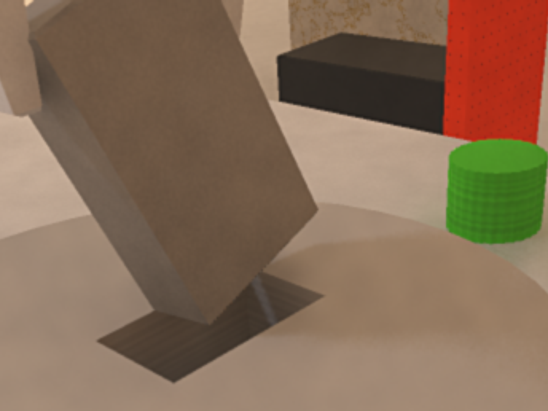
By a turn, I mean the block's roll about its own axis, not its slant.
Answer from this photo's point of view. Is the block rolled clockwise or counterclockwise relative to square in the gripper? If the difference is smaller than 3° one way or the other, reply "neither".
neither

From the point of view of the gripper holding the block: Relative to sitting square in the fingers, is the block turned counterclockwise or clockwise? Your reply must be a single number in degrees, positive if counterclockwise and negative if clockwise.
-2

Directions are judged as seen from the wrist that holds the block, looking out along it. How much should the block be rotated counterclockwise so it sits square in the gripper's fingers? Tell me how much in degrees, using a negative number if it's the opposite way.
+2
